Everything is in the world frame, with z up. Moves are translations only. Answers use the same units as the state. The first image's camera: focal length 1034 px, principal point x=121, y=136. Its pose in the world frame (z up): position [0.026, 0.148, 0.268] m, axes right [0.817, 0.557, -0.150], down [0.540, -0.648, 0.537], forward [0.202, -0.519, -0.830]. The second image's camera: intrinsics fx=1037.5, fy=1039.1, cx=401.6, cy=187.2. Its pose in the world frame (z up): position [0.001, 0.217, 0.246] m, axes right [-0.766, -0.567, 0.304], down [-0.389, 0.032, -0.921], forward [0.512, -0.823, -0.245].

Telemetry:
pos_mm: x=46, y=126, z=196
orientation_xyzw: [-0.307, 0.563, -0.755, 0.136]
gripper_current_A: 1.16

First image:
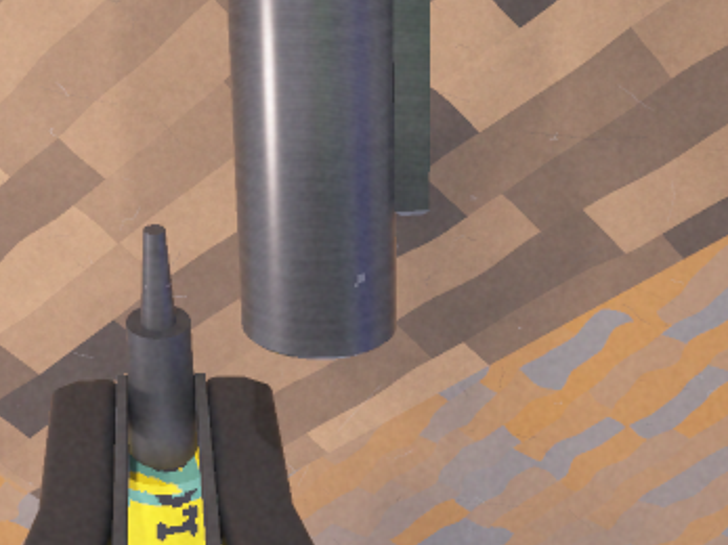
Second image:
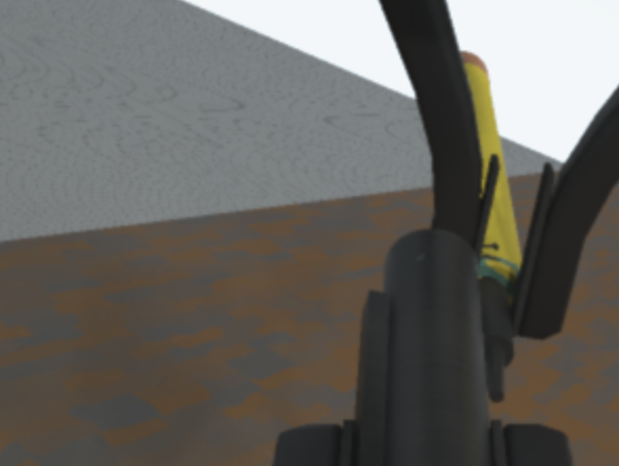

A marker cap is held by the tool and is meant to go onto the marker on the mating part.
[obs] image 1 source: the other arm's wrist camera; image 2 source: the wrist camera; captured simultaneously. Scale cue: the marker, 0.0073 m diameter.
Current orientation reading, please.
[-0.307, 0.563, -0.755, 0.136]
